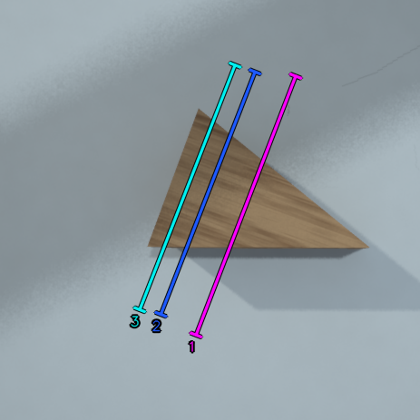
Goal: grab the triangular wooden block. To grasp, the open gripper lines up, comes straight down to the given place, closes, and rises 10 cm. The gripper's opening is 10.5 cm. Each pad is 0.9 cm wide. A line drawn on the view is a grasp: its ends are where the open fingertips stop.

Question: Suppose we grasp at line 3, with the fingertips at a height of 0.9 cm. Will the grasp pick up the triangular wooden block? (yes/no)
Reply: yes
